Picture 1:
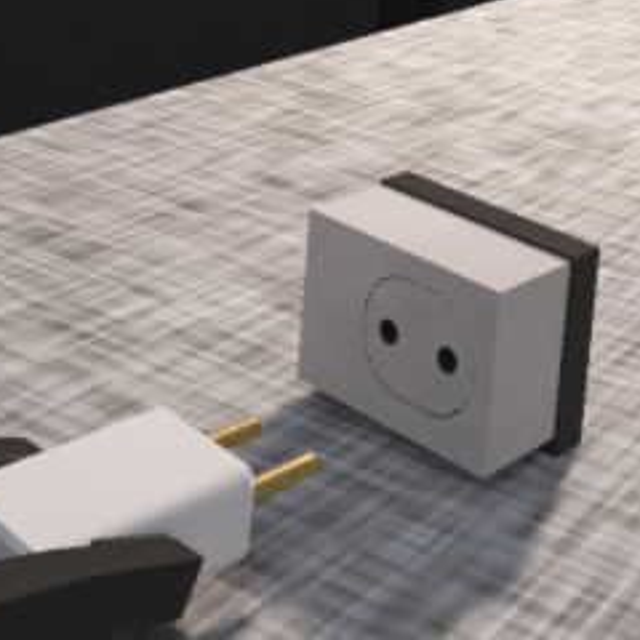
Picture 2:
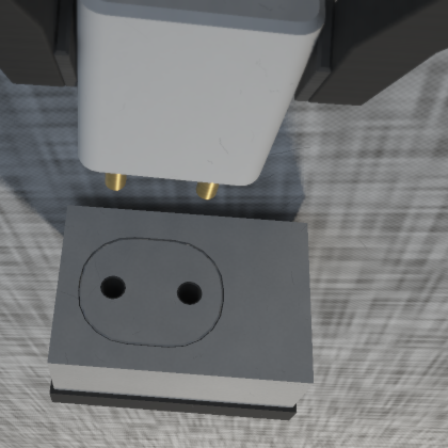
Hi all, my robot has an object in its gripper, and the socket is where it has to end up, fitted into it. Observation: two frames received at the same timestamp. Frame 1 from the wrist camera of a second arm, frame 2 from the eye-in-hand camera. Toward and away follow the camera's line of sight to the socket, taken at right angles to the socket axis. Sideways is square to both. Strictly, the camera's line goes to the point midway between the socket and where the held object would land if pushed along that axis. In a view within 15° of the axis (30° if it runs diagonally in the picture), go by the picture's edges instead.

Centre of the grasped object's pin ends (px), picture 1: [283, 443]
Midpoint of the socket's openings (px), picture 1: [417, 346]
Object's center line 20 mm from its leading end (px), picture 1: [194, 483]
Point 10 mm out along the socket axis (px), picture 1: [383, 361]
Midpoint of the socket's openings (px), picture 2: [151, 290]
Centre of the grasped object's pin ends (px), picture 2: [160, 187]
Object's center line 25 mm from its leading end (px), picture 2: [175, 113]
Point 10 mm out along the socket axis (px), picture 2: [153, 273]
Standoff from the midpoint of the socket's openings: 35.6 mm
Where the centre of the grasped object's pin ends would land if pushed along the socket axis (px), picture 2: [152, 260]
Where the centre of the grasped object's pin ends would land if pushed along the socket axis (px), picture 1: [415, 380]
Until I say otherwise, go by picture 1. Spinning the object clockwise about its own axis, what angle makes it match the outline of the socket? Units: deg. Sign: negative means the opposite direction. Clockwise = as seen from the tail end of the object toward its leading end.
0
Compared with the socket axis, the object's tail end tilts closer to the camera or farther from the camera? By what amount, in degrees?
2° farther
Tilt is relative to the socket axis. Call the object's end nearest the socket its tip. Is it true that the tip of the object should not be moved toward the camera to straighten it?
Yes
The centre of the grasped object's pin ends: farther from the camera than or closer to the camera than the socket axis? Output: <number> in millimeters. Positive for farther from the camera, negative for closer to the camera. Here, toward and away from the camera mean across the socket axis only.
+4.7
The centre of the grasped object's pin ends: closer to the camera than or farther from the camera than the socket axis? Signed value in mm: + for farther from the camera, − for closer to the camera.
+4.7
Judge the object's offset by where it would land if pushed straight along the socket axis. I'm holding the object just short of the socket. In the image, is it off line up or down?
down
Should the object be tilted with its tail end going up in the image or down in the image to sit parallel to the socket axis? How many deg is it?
2° down
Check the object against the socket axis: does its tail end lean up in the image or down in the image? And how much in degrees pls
2° up
